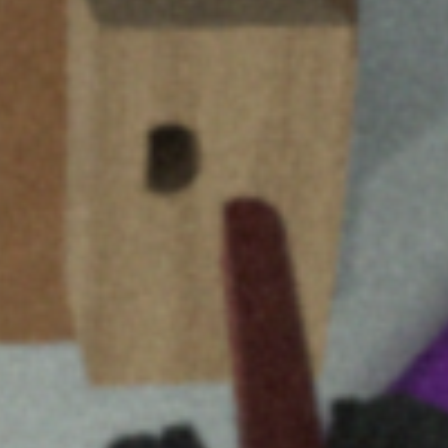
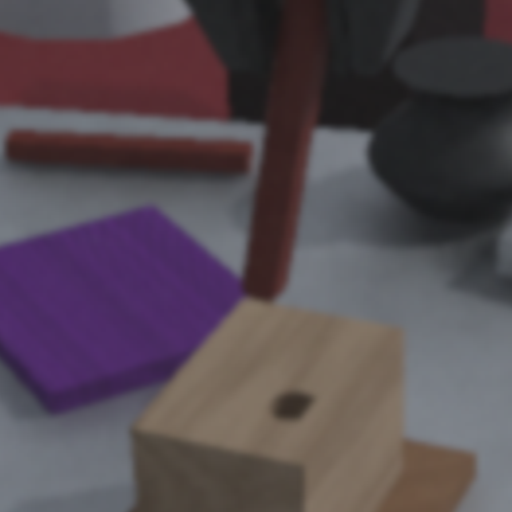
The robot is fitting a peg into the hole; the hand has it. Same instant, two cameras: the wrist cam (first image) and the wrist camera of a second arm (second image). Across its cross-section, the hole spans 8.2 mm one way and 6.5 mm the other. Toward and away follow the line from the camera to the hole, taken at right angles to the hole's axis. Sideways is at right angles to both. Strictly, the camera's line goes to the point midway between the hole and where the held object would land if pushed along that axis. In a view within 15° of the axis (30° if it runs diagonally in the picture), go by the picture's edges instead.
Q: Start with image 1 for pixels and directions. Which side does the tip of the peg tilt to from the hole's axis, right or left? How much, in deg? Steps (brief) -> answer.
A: Tip at (244, 232)
20 mm back along its center line: (262, 355)
If it were straight, that would be at (301, 337)
The difference has a component of 42.9 px left
At about 12.26 px/mm, that's 42.9 / 12.26 = 3.5 mm
Its tail end leans asin(3.5 / 20) = 10° that way, so its tip points right
So: Right, 10°
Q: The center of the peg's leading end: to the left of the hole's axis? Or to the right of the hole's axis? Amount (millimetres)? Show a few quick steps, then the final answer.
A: Tip at (244, 232), hole at (168, 159)
Gap along the axis ≈ 19.2 mm
Pushed straight in, it lands at (202, 158)
Its miss has a component of 30.5 px right
Scale that way ≈ 9.18 px/mm
Offset = 30.5 / 9.18 = 3.3 mm
So: Right, 3.3 mm
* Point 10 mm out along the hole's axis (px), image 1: (187, 196)
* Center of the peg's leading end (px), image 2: (266, 290)
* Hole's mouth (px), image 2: (293, 405)
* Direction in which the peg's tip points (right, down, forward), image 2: [-0.16, 0.79, 0.59]
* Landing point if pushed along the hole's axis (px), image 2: (270, 401)
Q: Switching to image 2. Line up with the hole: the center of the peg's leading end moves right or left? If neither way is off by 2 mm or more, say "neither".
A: Right
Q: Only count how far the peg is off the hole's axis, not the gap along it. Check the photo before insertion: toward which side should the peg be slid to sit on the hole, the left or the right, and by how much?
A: The right, 3.5 mm
